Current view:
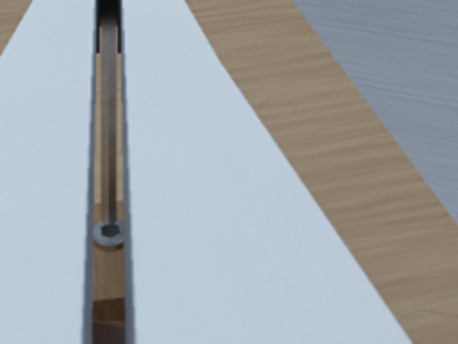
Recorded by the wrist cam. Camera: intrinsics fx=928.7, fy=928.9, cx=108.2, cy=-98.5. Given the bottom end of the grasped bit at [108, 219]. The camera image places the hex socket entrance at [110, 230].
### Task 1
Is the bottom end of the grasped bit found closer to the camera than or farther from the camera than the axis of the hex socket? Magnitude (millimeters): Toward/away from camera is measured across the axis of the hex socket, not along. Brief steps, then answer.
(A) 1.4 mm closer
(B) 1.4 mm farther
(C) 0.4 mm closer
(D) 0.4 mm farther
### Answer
Tip at [108, 219], hex socket at [110, 230]
Gap along the axis ≈ 1.7 mm
Pushed straight in, it lands at [109, 225]
Its miss has a component of 4.7 px farther from the camera
Scale that way ≈ 3.38 px/mm
Offset = 4.7 / 3.38 = 1.4 mm
Final answer: B
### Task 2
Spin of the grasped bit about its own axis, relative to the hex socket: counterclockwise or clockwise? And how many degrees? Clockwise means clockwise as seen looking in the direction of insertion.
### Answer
Can't tell exactly from this view: probably between 20 degrees clockwise and 12 degrees counterclockwise. A closer look or another angle would help.
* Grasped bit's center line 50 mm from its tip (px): [108, 23]
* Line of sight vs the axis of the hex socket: 45 degrees
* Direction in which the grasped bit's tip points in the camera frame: [0.00, 0.92, 0.40]
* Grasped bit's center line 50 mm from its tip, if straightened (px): [95, 28]
